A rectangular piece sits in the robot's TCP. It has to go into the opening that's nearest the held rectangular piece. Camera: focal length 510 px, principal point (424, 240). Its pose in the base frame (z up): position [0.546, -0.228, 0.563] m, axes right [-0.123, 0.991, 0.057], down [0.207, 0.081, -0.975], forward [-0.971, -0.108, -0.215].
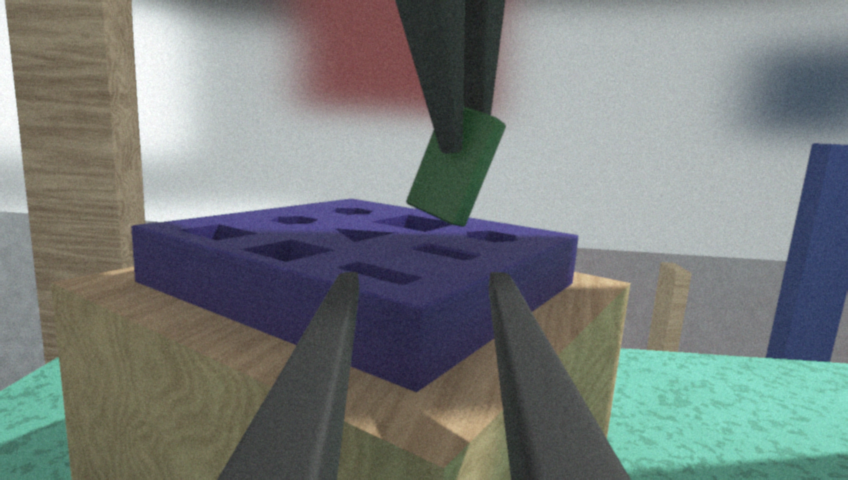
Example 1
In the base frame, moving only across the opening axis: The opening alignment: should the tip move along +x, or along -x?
+x

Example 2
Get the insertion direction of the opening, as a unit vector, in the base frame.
[0.00, 0.00, -1.00]

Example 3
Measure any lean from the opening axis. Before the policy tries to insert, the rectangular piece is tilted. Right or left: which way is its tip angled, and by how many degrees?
Left, 18 degrees

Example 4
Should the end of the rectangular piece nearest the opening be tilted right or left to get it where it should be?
right

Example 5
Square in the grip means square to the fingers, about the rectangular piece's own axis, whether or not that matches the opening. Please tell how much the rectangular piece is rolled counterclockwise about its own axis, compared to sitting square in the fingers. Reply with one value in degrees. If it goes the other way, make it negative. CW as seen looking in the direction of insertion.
-3

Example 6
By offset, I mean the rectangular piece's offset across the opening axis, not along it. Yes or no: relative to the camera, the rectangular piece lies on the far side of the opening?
Yes

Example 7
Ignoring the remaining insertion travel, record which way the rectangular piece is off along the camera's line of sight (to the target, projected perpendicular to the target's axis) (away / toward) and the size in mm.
Away, 3.4 mm

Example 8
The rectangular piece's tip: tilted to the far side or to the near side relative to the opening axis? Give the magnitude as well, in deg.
4° to the near side

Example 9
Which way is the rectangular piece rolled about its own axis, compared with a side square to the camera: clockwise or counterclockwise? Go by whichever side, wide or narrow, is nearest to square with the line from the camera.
Clockwise

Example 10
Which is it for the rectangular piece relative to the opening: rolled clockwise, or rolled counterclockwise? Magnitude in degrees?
0°

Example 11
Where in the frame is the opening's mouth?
(444, 251)

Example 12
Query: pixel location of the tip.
(434, 215)

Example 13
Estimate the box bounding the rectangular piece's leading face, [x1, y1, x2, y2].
[406, 204, 463, 227]

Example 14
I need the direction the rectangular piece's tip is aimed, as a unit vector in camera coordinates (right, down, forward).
[-0.37, 0.92, 0.14]

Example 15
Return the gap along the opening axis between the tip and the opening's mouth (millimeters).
13.8

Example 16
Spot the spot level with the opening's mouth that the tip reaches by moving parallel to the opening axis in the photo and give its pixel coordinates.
(432, 248)
